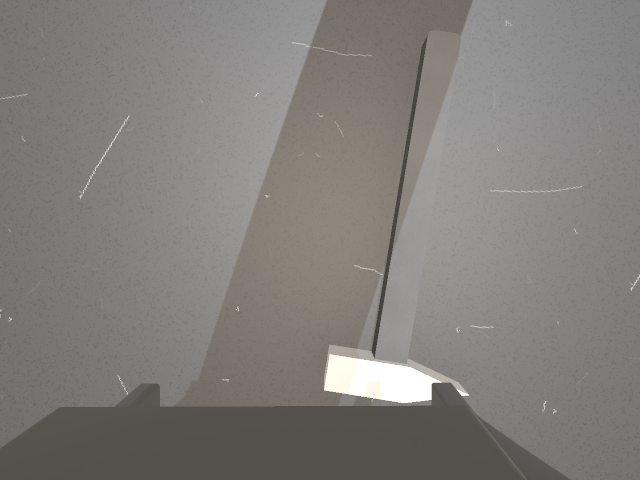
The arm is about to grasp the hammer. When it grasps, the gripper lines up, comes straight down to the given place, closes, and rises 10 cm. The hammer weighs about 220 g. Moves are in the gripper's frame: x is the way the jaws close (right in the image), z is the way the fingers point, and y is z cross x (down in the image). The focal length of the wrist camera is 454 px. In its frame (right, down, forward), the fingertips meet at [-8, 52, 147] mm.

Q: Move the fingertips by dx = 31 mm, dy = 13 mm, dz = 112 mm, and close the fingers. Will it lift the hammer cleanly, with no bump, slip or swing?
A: Yes

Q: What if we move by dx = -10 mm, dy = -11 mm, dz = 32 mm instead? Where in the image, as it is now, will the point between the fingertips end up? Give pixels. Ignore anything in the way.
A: [276, 342]

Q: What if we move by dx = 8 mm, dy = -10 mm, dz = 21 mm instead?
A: [320, 351]

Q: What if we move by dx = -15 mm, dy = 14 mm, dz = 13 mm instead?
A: [254, 424]
